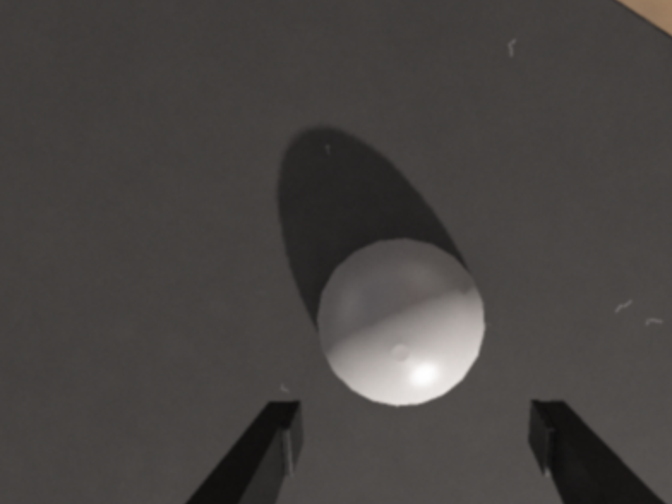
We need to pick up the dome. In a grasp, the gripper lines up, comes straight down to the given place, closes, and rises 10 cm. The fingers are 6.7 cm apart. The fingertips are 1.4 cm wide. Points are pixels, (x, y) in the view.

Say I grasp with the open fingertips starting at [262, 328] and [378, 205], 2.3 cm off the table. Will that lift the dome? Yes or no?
No
